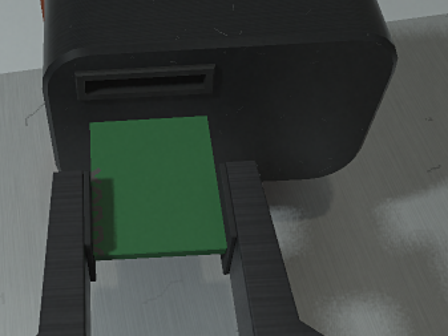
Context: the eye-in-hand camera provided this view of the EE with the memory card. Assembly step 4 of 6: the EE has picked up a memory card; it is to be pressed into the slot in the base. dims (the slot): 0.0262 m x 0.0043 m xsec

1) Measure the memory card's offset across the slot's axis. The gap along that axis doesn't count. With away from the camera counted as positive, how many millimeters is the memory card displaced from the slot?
-0.9 mm
